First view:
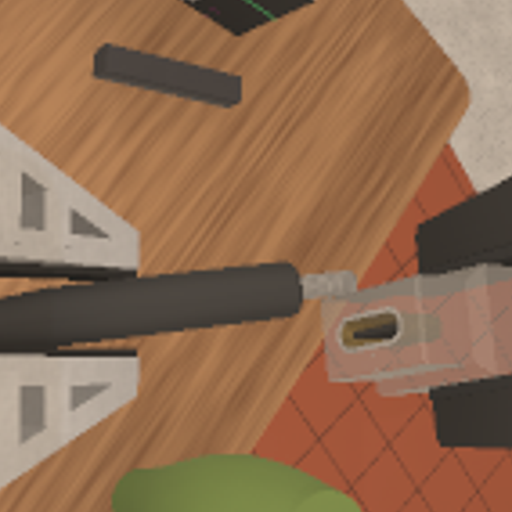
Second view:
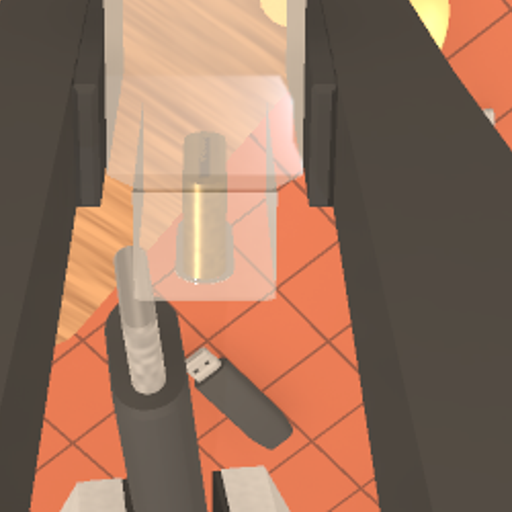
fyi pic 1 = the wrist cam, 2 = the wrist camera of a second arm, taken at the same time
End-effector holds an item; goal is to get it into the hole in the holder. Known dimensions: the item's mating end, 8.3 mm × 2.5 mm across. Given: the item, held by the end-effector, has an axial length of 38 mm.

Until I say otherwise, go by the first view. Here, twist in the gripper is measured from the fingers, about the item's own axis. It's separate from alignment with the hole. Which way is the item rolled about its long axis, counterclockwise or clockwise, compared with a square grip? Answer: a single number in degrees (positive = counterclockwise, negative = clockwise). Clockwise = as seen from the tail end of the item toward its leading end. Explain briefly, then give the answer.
Across its leading end, its midline runs from (339, 271) to (341, 294)
Square in the fingers, that would run from (339, 271) to (342, 294)
So it's rolled about 1° clockwise
=> -1
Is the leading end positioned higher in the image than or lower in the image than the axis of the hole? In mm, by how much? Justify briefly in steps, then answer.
Leading end at (340, 283), hole at (369, 330)
Gap along the axis ≈ 3.2 mm
Pushed straight in, it lands at (361, 284)
Its miss has a component of 45.2 px toward the top of the picture
Scale that way ≈ 9.21 px/mm
Offset = 45.2 / 9.21 = 4.9 mm
=> higher, 4.9 mm
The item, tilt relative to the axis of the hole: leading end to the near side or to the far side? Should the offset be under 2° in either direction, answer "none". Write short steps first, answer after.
If it were straight, the item would be seen about 46° from end-on
It's seen about 63° from end-on
Its tail end leans 63 - 46 = 17° to the far side, so its leading end points to the near side
=> near side
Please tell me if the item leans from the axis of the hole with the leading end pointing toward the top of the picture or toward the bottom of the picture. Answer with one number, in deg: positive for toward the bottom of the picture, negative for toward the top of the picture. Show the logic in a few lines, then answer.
Leading end at (340, 283)
30 mm back along its center line: (66, 315)
If it were straight, that would be at (100, 268)
The difference has a component of 48.3 px toward the bottom of the picture
At about 10.66 px/mm, that's 48.3 / 10.66 = 4.5 mm
Its tail end leans asin(4.5 / 30) = 9° that way, so its leading end points toward the top of the picture
=> -9
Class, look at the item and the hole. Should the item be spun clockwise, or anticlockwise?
anticlockwise
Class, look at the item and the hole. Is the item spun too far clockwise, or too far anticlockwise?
clockwise
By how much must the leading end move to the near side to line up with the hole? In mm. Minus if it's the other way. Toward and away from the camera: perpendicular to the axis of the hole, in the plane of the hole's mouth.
+1.5
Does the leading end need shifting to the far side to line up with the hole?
no
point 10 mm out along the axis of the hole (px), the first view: (300, 328)
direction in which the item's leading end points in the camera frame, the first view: [0.93, -0.13, 0.33]
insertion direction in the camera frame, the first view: [0.79, 0.00, 0.61]
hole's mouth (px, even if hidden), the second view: (204, 247)
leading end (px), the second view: (134, 285)
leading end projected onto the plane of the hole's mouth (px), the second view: (133, 244)
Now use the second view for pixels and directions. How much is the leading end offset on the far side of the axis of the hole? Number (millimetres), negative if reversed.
+0.6
